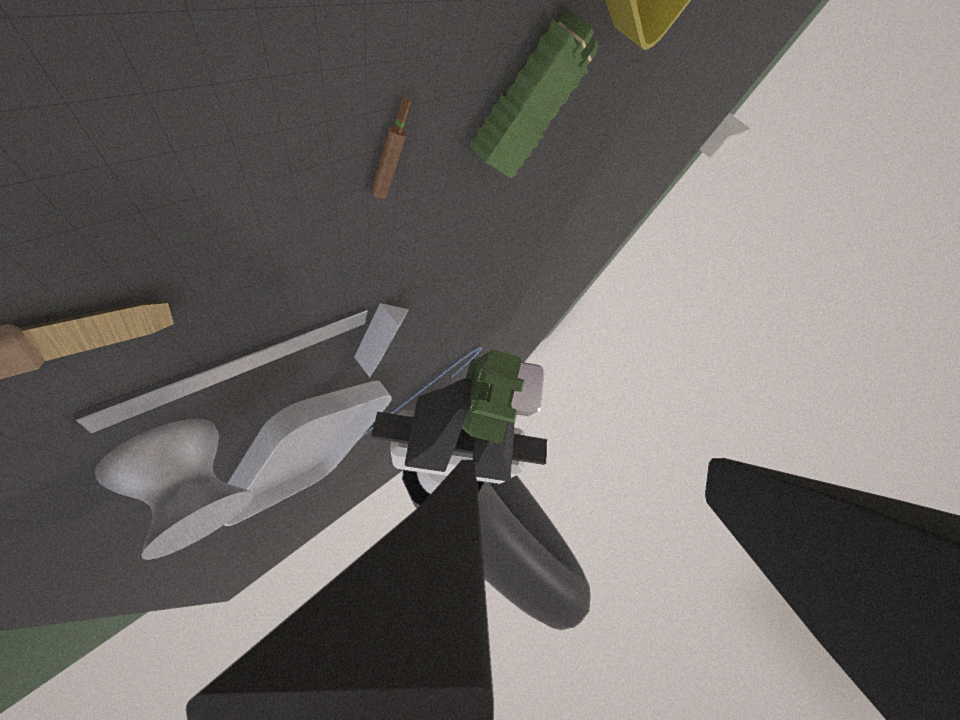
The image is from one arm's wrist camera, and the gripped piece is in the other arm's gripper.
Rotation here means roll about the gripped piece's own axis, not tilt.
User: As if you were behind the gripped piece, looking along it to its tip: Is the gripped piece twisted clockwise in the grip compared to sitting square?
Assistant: No
